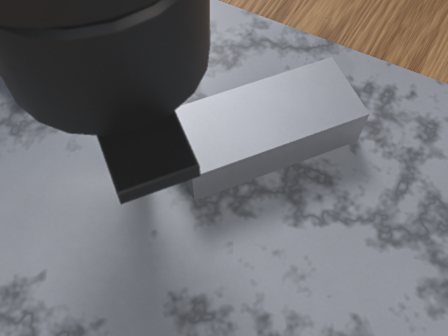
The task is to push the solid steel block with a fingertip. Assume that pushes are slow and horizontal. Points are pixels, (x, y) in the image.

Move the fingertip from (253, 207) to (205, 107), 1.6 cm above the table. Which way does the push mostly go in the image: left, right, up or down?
up

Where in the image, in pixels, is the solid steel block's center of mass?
(264, 126)

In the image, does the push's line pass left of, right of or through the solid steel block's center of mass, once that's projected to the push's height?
Left of it

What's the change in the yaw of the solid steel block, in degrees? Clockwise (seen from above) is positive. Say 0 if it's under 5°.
45
